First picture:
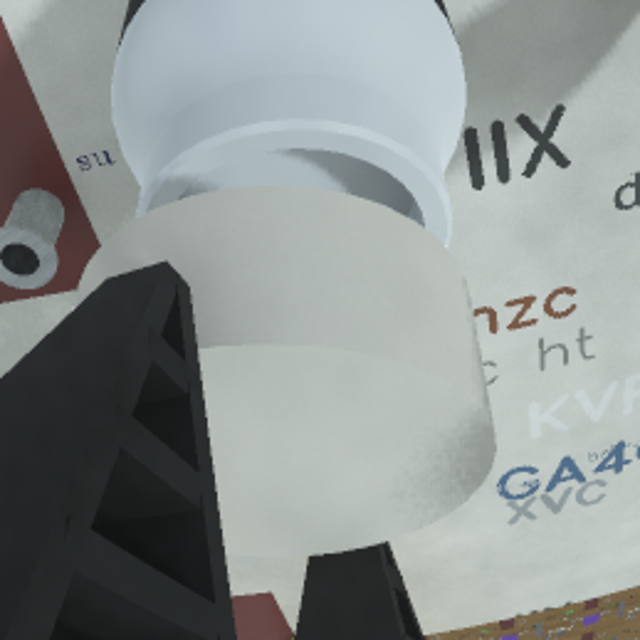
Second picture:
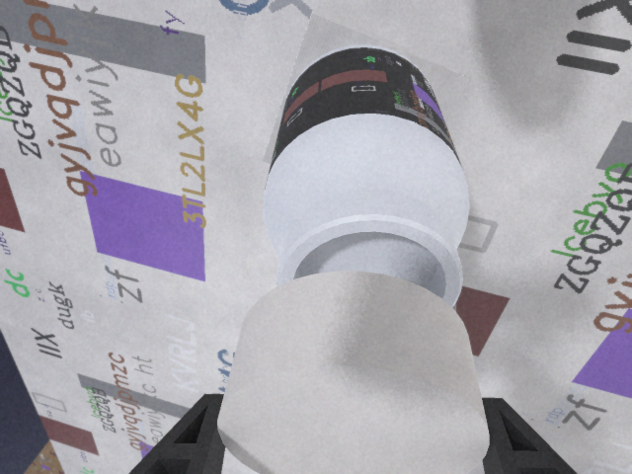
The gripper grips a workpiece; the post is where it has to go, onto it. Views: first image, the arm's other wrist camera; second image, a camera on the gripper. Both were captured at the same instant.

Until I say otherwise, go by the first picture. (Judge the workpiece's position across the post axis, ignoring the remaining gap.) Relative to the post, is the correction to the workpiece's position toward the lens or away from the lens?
Away from the lens

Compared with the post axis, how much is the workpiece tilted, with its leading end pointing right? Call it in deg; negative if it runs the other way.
+1

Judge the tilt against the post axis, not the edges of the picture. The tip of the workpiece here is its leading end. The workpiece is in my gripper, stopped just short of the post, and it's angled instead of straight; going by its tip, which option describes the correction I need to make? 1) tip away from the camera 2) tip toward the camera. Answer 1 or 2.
2

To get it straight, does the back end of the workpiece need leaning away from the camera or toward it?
Away from the camera

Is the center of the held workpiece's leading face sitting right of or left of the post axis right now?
left

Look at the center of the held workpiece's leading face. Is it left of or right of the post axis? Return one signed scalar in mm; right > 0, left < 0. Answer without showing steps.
-3.5
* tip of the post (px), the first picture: [294, 246]
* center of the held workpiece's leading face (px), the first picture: [272, 329]
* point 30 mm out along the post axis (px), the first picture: [299, 409]
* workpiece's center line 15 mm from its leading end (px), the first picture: [271, 419]
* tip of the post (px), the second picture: [368, 290]
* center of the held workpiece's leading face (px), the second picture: [352, 350]
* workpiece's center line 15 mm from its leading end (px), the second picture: [350, 406]
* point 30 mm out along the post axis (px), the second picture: [373, 387]
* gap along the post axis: 18.7 mm
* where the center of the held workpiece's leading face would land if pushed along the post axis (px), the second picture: [351, 294]
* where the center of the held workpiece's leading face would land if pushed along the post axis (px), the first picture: [272, 231]

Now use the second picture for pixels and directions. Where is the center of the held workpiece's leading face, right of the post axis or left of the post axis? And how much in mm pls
4.8 mm left

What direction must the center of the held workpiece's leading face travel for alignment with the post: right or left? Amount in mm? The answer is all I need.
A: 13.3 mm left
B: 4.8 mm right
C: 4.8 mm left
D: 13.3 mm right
B

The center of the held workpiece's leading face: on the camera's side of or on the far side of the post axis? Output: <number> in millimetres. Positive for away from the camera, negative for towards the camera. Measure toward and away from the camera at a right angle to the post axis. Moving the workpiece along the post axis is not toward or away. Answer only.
+1.7

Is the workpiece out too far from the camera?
Yes
